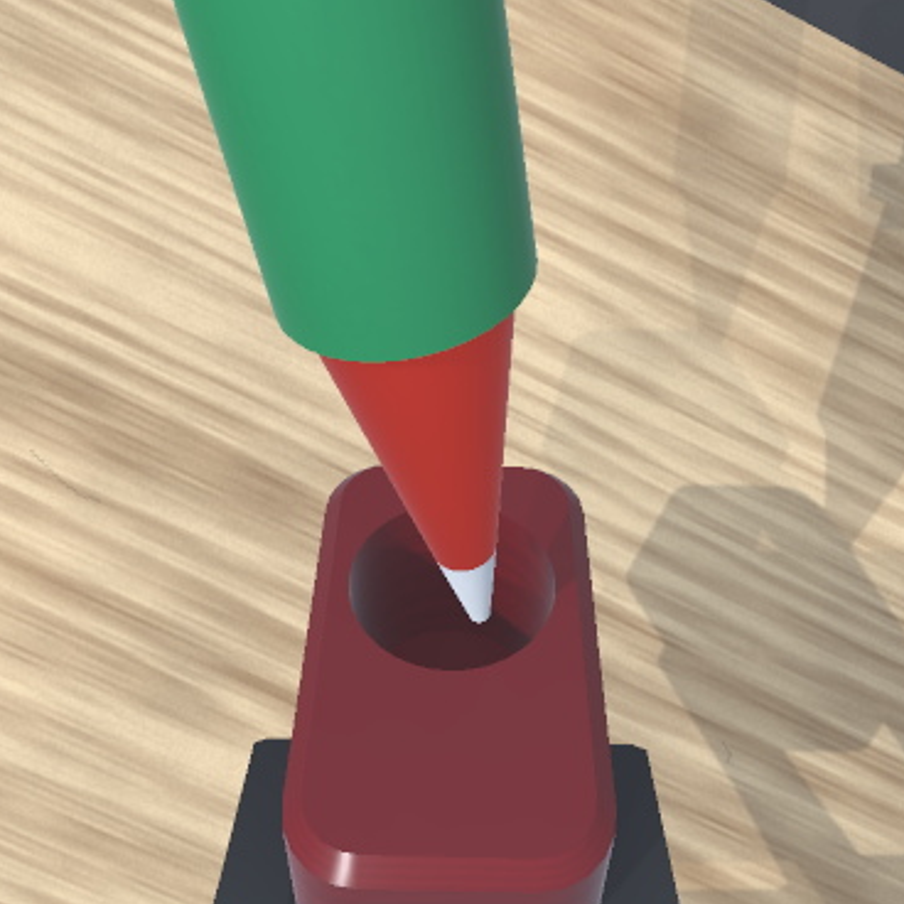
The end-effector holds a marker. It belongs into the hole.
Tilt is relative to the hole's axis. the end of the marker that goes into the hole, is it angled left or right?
right
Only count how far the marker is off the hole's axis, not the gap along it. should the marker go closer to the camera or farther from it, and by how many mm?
farther from the camera, 8.3 mm
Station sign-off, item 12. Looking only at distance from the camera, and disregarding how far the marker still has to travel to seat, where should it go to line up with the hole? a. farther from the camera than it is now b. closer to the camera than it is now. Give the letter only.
a
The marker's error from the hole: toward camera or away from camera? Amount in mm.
Toward camera, 8.3 mm.
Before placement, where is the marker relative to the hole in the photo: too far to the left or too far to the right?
It's too far to the right.
